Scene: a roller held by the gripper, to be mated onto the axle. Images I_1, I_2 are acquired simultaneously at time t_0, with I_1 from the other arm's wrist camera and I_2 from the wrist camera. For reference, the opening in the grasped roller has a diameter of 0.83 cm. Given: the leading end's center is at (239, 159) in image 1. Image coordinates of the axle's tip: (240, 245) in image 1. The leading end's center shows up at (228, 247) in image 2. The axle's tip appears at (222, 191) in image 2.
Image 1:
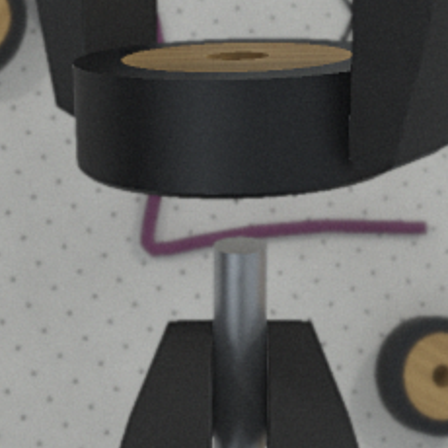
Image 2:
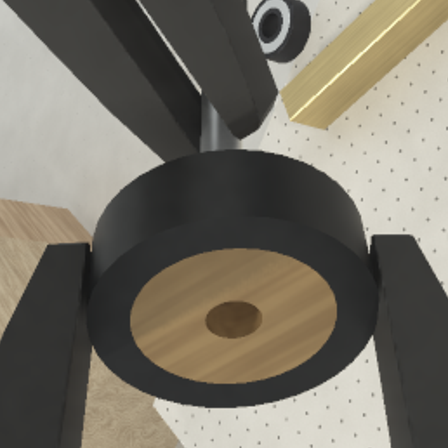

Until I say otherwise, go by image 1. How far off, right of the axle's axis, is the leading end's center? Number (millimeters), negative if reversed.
-0.1
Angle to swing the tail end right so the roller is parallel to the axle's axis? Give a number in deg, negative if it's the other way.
2
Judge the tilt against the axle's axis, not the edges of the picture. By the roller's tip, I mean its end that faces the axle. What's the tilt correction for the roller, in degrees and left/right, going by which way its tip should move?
2° left
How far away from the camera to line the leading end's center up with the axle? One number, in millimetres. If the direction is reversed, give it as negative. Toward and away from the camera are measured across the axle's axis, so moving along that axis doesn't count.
-1.3
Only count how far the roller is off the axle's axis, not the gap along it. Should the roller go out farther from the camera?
No
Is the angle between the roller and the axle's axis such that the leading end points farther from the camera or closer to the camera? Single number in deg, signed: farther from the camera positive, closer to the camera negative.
-1
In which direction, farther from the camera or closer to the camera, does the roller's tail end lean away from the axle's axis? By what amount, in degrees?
farther, 1°
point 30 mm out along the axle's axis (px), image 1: (241, 18)
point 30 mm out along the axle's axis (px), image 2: (224, 345)
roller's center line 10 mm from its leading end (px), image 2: (232, 298)
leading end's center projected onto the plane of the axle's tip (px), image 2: (227, 195)
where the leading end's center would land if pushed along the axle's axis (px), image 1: (239, 242)
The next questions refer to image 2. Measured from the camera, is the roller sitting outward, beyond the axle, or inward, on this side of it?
Outward
